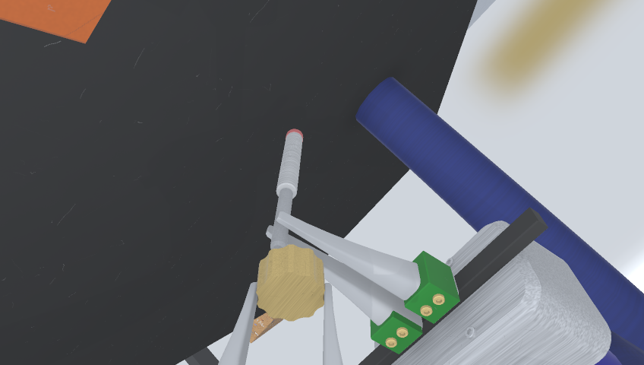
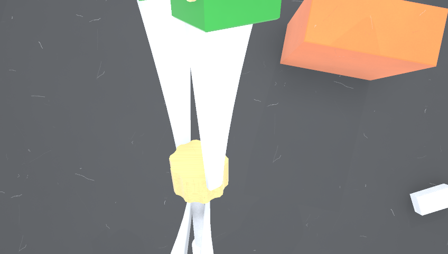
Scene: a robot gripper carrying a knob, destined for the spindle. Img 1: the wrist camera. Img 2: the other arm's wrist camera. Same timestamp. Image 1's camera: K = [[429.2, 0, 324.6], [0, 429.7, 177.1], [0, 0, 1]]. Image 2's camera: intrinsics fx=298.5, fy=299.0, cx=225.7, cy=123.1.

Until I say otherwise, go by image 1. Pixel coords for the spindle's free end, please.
[278, 249]

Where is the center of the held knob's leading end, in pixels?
[291, 269]

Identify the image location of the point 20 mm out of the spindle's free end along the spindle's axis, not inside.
[272, 285]

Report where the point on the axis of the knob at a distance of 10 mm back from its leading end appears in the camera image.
[291, 289]

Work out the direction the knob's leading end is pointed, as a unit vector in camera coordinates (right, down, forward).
[-0.05, -0.54, 0.84]

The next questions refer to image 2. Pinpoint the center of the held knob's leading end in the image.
[200, 181]

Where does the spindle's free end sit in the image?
[196, 189]

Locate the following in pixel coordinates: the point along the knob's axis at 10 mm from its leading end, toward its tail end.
[199, 165]

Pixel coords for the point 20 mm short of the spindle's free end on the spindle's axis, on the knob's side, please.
[194, 157]

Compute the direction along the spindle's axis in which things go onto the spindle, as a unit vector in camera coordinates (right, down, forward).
[0.00, 0.83, 0.56]

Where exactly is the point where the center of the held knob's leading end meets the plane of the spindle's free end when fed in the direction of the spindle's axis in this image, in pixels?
[201, 198]

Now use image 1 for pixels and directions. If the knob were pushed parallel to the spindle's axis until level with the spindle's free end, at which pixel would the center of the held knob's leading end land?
[293, 250]

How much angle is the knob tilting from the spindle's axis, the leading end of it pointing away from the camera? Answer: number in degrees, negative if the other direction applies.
-1.7

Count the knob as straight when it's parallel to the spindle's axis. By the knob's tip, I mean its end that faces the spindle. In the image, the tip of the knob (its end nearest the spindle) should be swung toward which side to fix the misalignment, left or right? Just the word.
right
